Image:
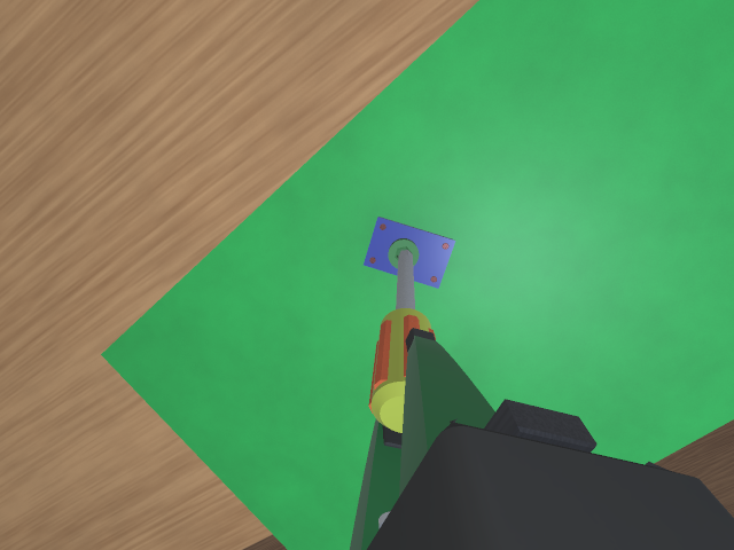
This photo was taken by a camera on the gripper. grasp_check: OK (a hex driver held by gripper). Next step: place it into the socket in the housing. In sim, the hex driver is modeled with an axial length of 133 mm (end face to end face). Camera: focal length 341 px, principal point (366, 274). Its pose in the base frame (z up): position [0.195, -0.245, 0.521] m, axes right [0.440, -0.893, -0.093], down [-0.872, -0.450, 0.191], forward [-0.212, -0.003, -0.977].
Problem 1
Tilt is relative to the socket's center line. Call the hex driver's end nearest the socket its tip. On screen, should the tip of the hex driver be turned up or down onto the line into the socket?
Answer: down
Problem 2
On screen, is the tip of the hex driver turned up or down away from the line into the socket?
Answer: up
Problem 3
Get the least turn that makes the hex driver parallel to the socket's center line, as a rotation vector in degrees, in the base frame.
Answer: [-6, 13, 0]
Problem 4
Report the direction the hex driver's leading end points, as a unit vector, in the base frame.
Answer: [0.23, 0.10, -0.97]
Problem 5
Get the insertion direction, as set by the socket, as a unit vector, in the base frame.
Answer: [0.00, 0.00, -1.00]
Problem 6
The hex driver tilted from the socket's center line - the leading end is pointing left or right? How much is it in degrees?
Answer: Right, 1°
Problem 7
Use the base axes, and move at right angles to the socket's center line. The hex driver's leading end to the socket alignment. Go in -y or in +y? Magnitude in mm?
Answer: +y, 1.2 mm
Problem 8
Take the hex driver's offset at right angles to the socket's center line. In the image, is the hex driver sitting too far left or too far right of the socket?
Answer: Right
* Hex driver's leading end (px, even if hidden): (405, 255)
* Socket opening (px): (403, 255)
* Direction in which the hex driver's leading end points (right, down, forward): [0.10, -0.43, 0.90]
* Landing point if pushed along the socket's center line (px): (405, 255)
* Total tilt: 14°
